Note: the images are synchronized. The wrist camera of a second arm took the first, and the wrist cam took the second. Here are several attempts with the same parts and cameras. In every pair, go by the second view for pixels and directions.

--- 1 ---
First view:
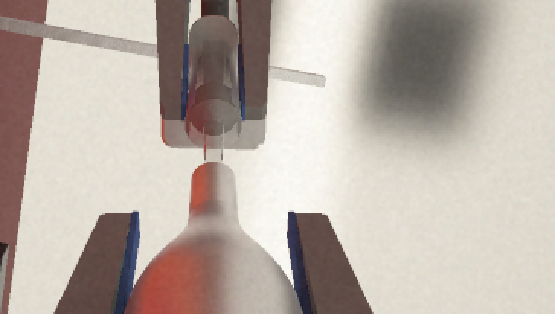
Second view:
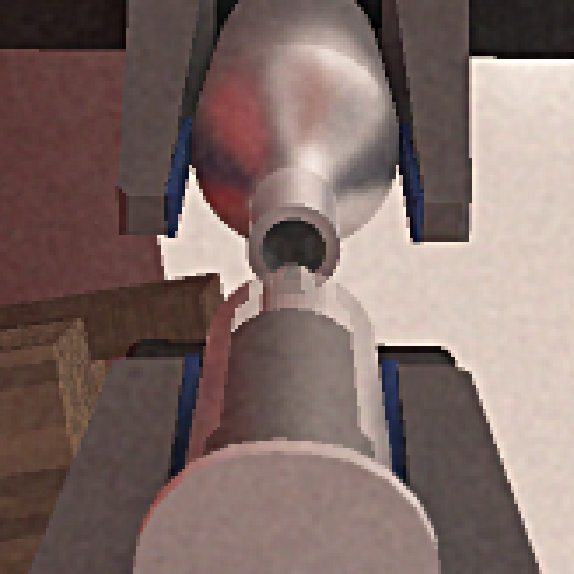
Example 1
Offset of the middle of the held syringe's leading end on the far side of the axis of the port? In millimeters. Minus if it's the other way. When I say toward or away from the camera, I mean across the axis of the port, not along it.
0
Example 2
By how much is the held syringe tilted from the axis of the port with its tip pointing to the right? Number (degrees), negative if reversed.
0.0
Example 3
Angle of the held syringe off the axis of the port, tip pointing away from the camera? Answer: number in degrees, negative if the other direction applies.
0.0
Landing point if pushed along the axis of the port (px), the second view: (293, 249)

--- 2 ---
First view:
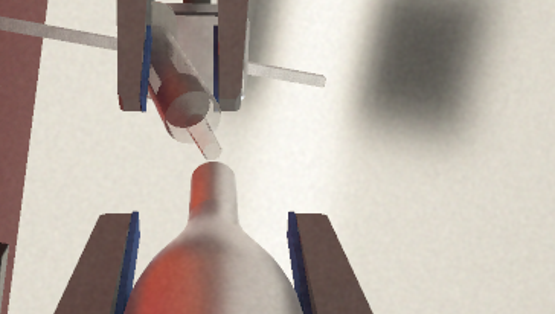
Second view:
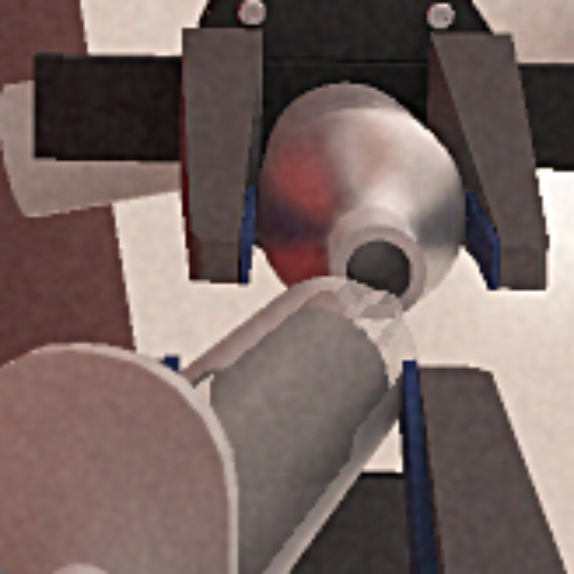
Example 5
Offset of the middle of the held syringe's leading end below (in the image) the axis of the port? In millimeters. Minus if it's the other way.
2
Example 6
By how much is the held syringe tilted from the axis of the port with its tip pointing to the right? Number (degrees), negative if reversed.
15.9
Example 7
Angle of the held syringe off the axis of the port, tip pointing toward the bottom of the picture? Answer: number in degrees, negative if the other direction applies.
-2.7
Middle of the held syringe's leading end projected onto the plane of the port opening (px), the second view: (376, 293)

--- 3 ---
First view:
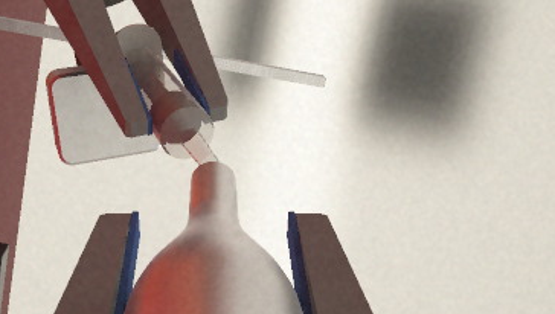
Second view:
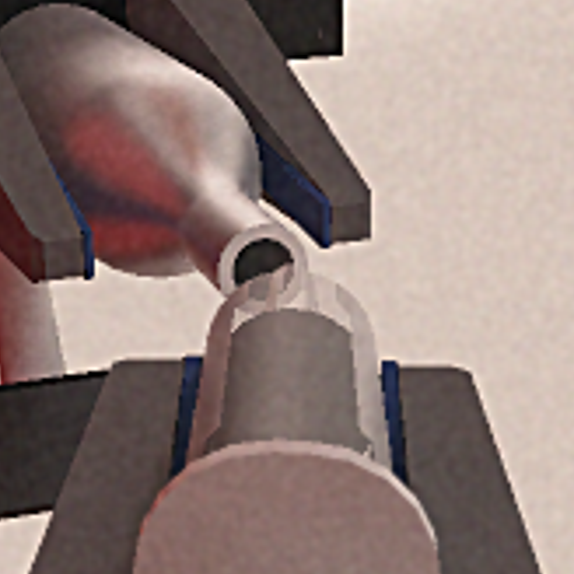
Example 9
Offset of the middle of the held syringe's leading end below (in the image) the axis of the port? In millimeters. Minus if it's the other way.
-2
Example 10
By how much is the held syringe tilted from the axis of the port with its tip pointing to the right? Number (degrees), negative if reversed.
19.3
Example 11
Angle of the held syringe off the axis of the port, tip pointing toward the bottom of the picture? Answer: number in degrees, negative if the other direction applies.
-0.9
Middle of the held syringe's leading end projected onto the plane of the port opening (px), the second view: (255, 252)
